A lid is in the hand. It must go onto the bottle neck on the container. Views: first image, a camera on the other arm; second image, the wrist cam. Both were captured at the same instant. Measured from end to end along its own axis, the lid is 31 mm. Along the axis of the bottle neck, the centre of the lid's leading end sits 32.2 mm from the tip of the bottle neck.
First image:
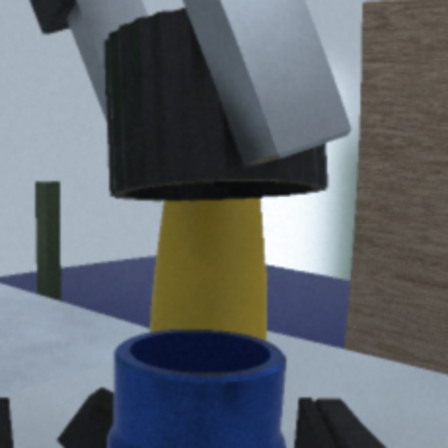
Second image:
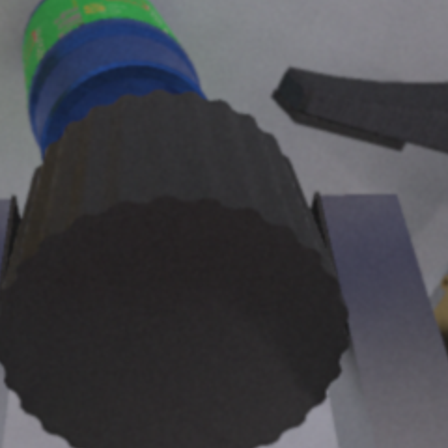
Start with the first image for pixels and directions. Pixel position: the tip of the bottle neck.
(200, 350)
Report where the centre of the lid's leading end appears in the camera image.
(218, 191)
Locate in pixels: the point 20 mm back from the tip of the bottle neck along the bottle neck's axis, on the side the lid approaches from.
(203, 253)
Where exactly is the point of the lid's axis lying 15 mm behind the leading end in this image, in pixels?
(215, 117)
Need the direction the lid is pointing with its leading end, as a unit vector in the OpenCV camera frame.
[0.04, 0.98, 0.18]
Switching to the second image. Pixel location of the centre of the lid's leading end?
(163, 219)
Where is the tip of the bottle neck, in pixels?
(131, 149)
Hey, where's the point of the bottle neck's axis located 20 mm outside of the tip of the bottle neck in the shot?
(149, 198)
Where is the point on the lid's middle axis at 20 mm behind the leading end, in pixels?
(167, 296)
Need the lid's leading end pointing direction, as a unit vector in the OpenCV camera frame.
[0.01, -0.52, 0.85]
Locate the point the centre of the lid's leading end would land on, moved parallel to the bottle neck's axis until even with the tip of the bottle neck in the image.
(130, 135)
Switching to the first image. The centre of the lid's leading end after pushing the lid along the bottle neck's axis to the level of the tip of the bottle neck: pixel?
(213, 349)
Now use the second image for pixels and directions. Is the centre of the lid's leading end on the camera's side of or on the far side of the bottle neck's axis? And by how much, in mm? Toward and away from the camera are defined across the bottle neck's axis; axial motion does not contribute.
2.8 mm to the camera's side
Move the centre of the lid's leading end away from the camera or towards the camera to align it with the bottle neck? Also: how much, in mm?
2.8 mm away
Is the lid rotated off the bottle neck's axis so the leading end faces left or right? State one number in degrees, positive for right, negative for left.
9
